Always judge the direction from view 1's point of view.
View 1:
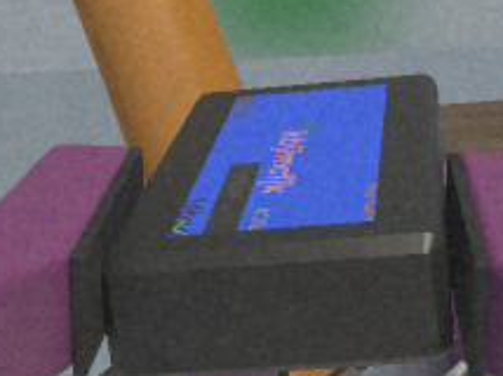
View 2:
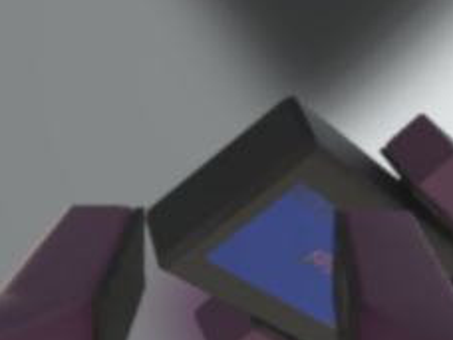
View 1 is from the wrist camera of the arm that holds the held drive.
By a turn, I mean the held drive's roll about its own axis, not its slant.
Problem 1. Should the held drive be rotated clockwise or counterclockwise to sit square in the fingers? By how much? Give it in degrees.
clockwise, 7.3°
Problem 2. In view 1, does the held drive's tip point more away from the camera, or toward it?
away
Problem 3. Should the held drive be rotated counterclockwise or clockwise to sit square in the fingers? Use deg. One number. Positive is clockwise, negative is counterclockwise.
+7.3
